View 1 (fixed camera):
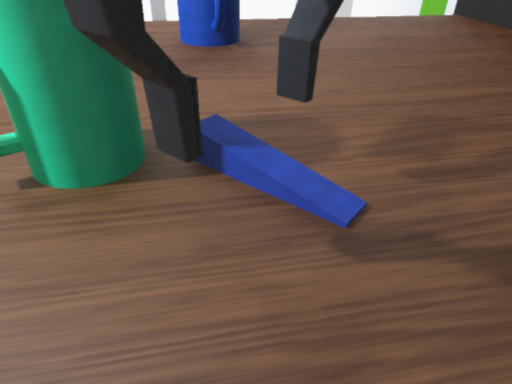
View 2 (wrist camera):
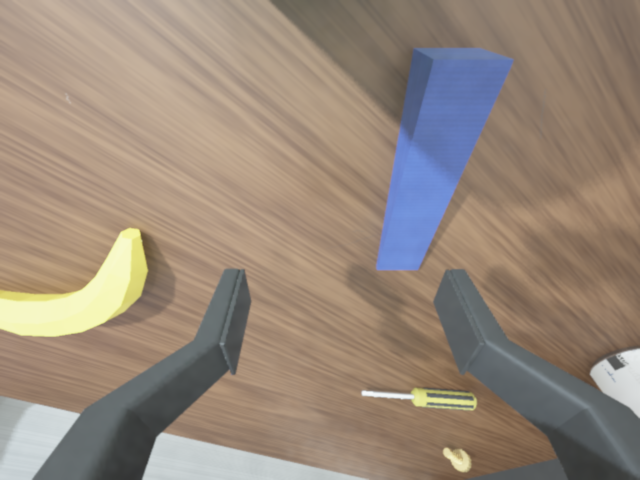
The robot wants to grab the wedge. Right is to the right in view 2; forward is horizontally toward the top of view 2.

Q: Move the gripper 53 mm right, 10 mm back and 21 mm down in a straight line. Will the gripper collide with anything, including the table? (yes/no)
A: no
